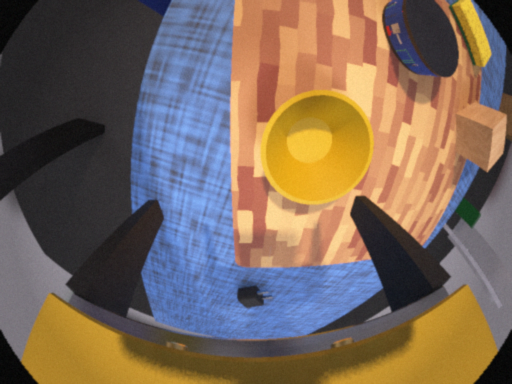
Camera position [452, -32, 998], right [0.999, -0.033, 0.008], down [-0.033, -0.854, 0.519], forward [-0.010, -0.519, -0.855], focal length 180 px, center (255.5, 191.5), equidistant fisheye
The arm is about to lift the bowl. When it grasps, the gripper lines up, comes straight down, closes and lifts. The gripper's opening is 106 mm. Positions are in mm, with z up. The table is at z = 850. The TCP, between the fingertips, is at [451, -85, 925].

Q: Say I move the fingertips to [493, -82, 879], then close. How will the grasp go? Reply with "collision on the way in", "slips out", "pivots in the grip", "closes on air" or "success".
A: success

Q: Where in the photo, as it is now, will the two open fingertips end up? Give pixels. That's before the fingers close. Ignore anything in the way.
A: [241, 166] and [371, 166]

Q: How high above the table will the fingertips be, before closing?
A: 29 mm
